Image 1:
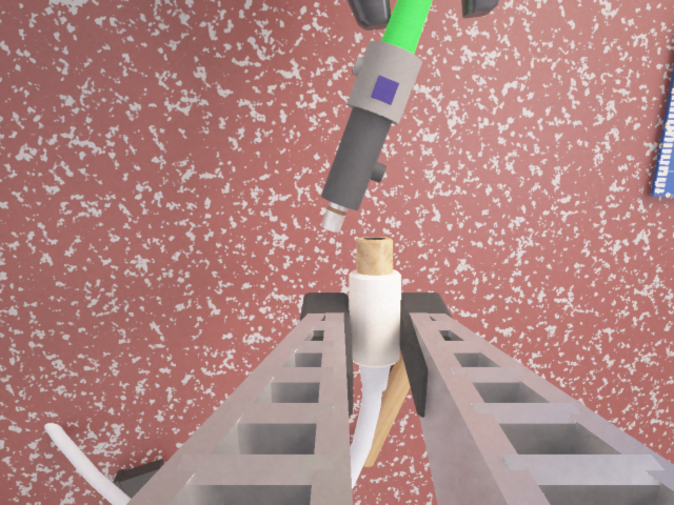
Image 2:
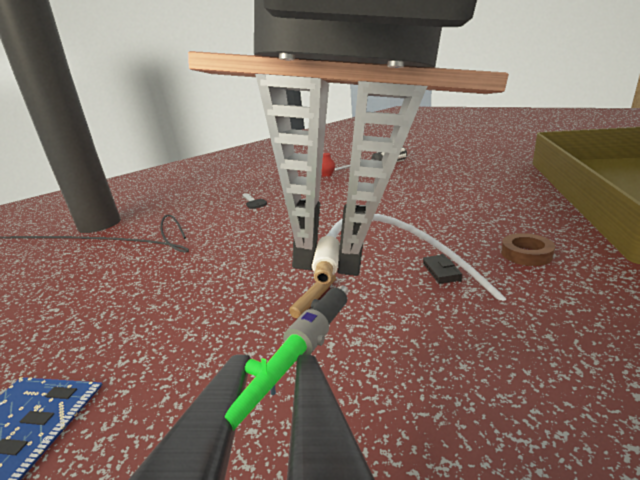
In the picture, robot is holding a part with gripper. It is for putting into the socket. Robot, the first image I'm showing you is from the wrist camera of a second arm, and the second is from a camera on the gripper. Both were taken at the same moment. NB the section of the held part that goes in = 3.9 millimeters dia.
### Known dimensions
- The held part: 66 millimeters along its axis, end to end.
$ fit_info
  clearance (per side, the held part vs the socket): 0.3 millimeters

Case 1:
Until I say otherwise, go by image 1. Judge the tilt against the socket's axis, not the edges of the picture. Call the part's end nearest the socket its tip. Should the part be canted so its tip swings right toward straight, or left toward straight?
Right

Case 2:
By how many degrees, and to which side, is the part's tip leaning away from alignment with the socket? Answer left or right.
21 degrees, left

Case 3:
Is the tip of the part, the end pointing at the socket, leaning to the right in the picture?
No

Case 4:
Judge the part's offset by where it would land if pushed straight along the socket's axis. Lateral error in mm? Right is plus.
-8.6 mm

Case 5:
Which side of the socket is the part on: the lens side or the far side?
the far side

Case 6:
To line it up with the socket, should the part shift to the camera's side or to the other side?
the camera's side

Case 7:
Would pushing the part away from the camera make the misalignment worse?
Yes

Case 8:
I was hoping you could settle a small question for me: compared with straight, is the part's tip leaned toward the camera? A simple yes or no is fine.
No

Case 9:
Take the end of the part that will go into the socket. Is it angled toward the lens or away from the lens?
Away from the lens
